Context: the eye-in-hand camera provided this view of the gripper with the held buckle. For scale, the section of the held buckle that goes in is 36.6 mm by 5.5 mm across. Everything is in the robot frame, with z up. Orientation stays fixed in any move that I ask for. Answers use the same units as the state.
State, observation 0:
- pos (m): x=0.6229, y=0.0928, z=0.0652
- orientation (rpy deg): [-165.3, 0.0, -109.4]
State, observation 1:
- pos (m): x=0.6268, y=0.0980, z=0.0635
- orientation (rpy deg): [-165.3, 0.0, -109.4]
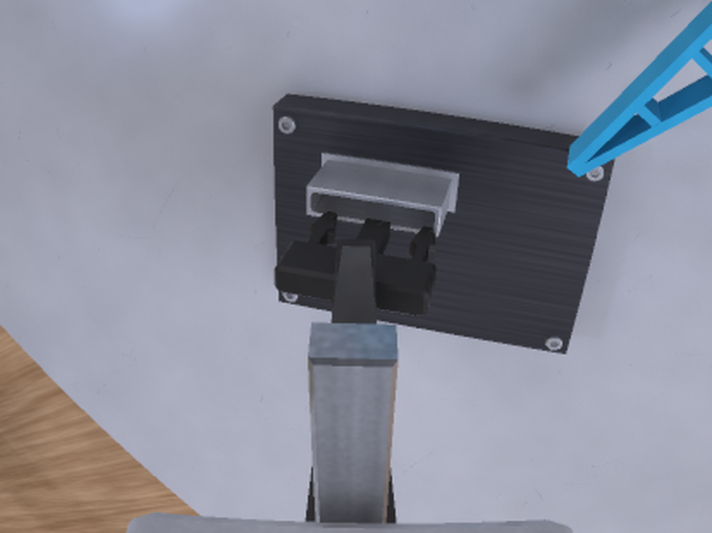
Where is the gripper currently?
x=0.6268, y=0.0980, z=0.0635

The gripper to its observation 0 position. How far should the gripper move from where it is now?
x=-0.0039, y=-0.0052, z=0.0017

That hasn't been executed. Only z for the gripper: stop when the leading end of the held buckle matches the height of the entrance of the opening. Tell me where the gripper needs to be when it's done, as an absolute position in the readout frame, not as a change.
x=0.6268, y=0.0980, z=0.0617
